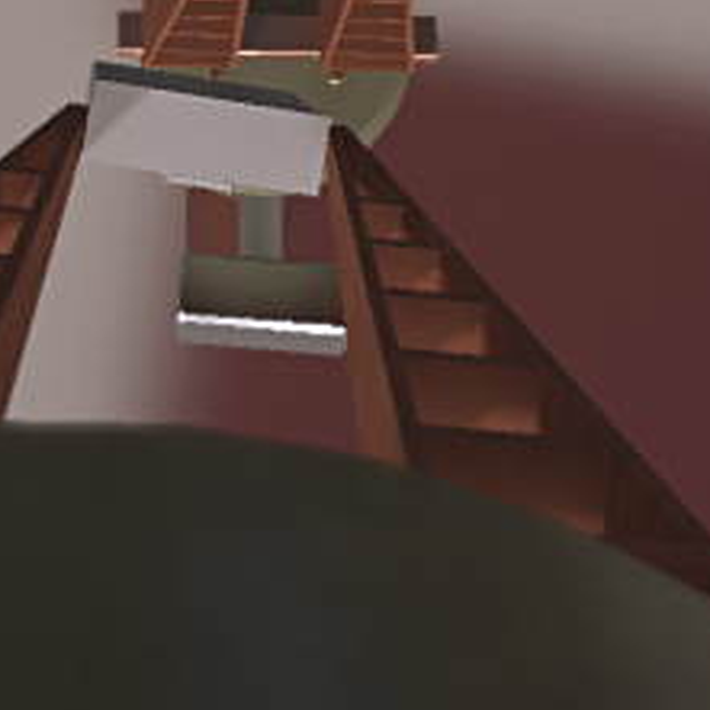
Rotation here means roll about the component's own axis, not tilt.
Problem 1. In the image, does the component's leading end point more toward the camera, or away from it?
Away
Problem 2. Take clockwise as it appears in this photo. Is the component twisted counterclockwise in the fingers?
No
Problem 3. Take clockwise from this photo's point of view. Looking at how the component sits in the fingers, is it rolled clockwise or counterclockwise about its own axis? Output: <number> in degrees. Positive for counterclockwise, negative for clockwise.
-6.2
